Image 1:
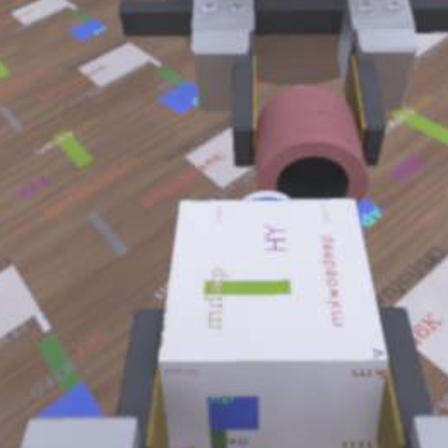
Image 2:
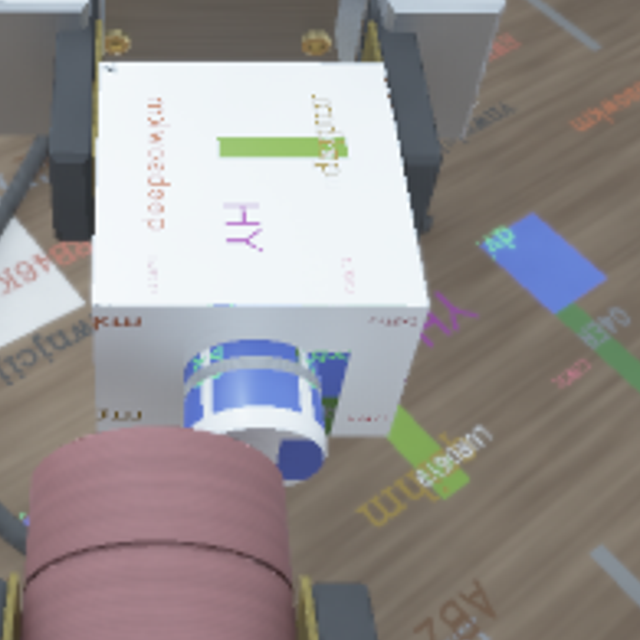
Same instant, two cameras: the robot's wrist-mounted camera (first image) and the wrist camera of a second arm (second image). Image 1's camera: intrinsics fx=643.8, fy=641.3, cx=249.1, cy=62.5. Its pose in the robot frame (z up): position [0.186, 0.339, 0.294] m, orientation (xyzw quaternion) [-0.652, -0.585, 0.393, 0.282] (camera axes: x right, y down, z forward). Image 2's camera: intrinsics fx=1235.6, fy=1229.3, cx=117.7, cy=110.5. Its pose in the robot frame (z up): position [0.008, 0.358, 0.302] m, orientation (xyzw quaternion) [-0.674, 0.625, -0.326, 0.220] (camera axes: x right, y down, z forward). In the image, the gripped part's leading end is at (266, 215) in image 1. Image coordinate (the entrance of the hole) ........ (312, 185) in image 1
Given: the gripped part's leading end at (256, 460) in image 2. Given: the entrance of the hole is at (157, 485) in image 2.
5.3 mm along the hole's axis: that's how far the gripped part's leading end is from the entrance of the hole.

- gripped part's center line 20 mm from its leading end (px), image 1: (268, 283)
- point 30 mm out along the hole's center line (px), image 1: (325, 285)
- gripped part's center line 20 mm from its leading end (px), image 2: (246, 308)
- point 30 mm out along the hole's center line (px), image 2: (155, 253)
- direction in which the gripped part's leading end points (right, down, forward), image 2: [-0.01, 0.73, -0.68]
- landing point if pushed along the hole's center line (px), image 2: (259, 506)
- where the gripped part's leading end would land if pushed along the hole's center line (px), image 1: (266, 200)

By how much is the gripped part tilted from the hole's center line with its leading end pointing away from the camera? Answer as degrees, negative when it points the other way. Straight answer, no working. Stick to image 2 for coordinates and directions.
0

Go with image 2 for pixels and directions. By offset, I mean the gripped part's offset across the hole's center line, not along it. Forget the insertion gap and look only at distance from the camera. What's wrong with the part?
Too far from the camera.

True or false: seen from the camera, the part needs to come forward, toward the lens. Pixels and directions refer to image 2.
True

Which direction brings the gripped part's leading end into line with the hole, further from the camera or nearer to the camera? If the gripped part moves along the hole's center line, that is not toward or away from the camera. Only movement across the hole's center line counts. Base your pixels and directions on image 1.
nearer
